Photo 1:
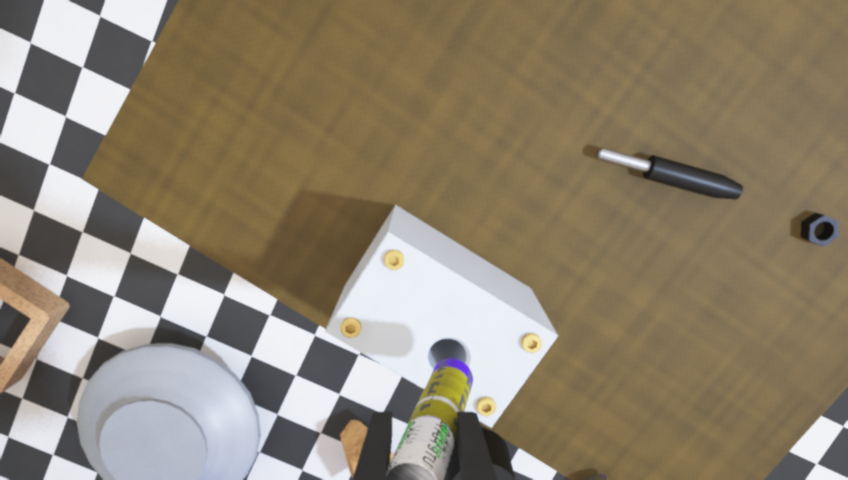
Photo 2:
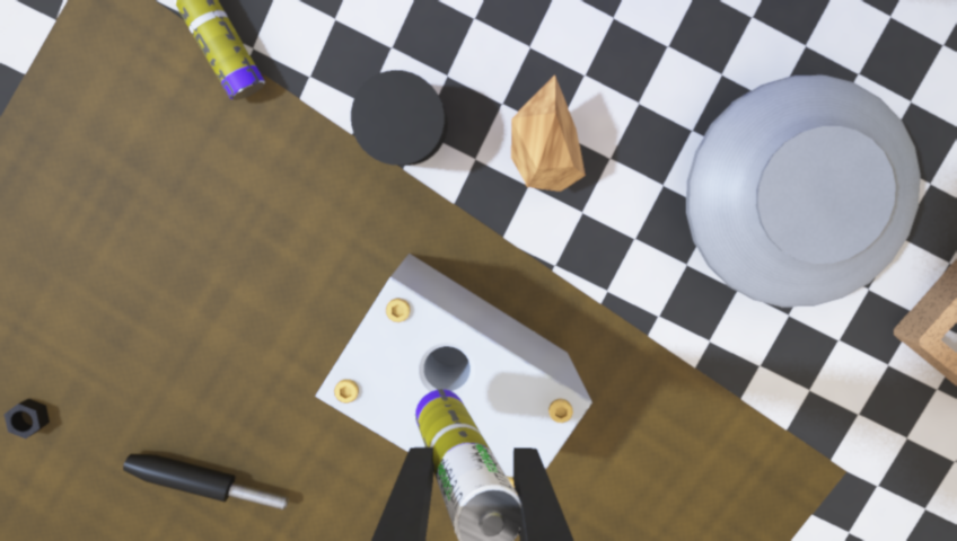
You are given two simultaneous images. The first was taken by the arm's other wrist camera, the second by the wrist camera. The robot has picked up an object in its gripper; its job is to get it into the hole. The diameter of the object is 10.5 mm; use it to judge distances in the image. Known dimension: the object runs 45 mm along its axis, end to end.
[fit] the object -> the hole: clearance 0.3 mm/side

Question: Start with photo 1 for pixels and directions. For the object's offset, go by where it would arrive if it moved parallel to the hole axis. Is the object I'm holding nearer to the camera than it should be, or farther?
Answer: It's nearer than it should be.

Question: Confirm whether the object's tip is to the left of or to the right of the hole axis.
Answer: right

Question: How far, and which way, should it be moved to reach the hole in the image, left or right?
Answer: 1.0 mm left
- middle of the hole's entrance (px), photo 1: (447, 358)
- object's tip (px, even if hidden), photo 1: (452, 377)
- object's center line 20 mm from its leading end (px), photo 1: (437, 418)
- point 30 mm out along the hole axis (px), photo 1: (452, 412)
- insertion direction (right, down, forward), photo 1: [0.00, -0.22, 0.98]
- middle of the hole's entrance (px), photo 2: (446, 370)
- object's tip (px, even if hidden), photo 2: (439, 412)
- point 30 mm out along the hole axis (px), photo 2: (440, 417)
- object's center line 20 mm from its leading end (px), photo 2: (458, 452)
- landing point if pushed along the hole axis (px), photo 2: (443, 384)
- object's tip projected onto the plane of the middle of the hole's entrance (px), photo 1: (449, 347)
